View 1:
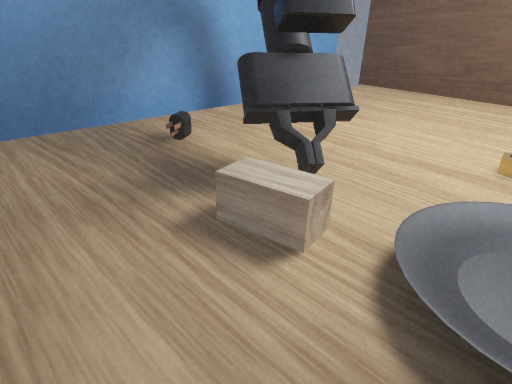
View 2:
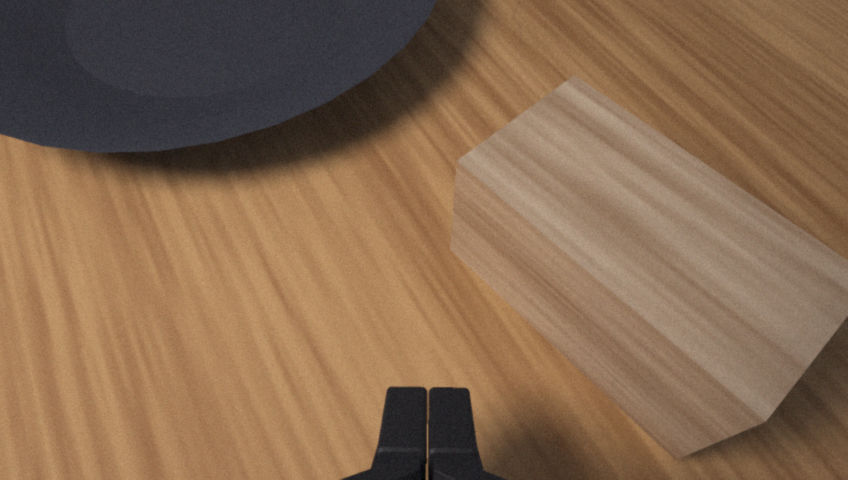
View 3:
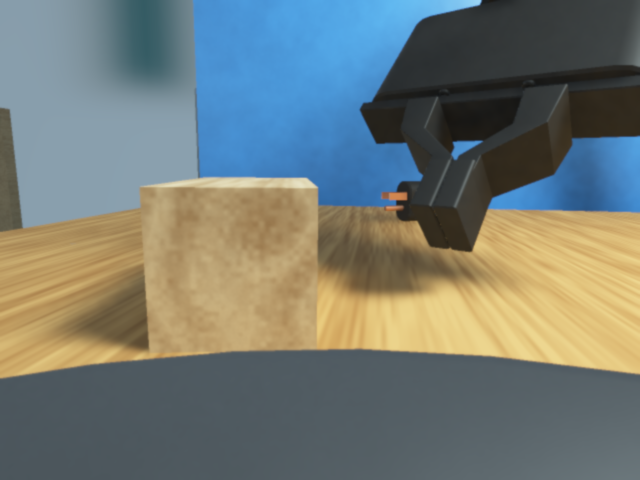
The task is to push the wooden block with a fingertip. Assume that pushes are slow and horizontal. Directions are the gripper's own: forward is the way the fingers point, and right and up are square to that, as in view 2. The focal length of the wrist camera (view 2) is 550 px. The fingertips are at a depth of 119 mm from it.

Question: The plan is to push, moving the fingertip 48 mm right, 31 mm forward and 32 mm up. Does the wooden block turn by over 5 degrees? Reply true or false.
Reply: false
